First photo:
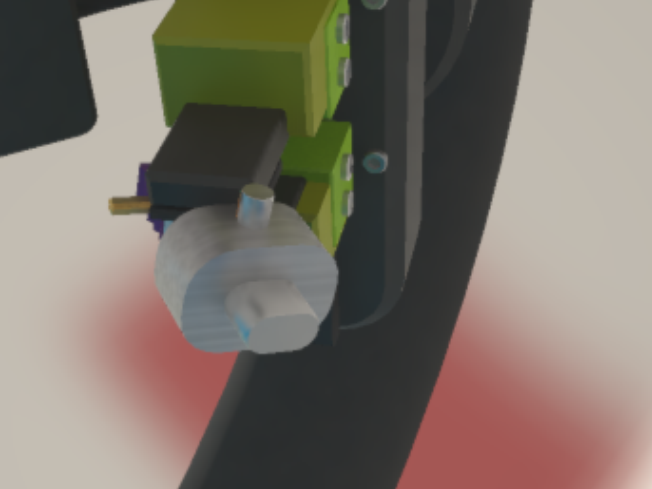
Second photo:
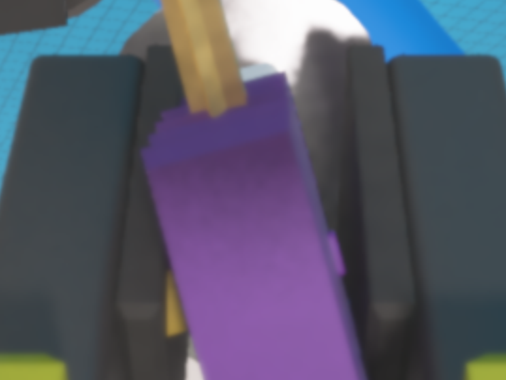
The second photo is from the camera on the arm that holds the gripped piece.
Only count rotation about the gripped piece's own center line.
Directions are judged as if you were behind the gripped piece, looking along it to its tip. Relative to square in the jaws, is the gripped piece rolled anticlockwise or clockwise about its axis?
anticlockwise
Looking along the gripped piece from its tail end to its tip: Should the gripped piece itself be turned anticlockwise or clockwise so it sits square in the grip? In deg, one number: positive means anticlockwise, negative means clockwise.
-15
